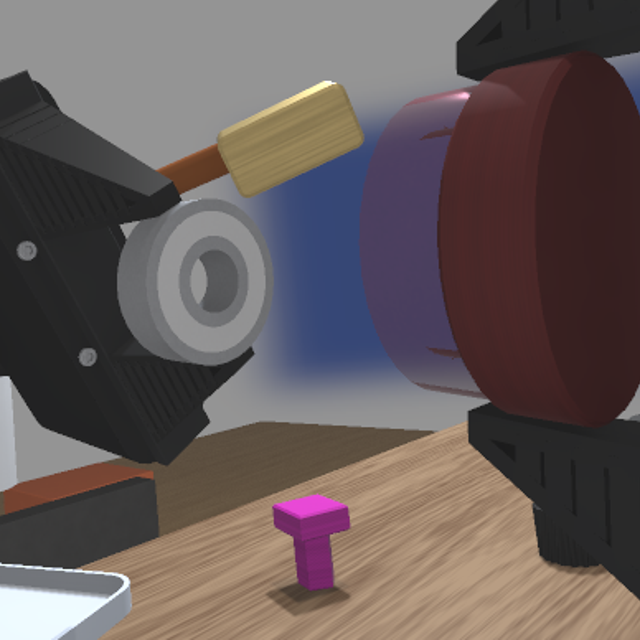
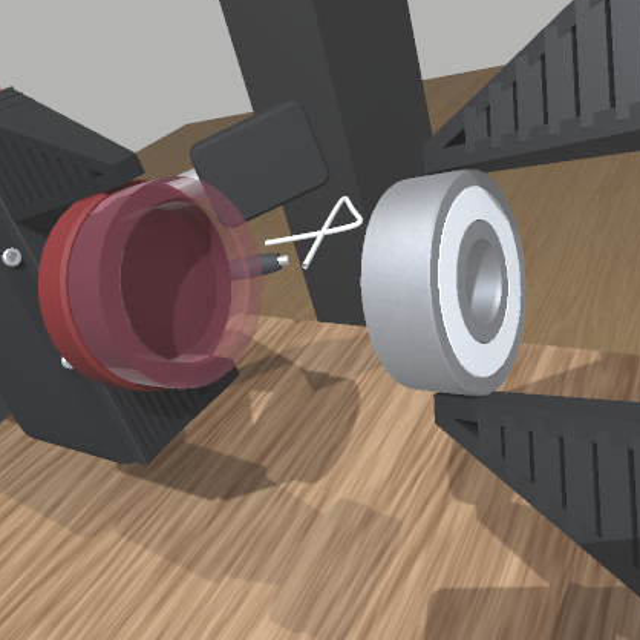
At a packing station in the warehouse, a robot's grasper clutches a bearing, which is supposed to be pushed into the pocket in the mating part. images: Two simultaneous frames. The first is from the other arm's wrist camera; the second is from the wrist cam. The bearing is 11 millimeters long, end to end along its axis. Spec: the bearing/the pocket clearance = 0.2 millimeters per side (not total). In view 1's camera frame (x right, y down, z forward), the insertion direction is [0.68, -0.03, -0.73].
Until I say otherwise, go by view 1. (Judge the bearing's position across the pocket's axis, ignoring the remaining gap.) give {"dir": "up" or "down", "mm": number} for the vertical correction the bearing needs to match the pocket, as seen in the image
{"dir": "up", "mm": 7}
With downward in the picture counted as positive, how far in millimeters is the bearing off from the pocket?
+7 mm
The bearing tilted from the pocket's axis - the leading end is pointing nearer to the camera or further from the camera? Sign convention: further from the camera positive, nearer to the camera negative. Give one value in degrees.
-1
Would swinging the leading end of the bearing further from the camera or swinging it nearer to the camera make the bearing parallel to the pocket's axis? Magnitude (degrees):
further, 1°
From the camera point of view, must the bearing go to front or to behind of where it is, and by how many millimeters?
To behind, 5 mm
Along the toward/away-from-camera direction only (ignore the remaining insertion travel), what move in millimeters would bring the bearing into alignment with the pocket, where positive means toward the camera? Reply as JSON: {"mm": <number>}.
{"mm": -5}
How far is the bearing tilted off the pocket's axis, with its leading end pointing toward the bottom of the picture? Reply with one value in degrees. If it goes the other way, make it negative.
-1
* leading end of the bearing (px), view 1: (215, 281)
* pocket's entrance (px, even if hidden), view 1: (447, 242)
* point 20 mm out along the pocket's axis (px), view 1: (348, 245)
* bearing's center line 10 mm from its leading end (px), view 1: (187, 281)
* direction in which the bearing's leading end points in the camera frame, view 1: [0.67, -0.05, -0.74]
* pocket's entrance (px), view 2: (190, 281)
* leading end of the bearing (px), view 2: (419, 283)
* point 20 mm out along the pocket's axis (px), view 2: (254, 275)
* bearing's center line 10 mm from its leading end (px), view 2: (477, 281)
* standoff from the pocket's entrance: 52 mm
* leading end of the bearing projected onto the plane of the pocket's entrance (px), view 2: (217, 295)
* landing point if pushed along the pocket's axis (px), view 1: (431, 286)
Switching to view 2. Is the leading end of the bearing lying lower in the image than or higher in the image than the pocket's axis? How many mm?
lower, 4 mm
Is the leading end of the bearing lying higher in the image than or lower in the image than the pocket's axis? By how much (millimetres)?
lower, 4 mm
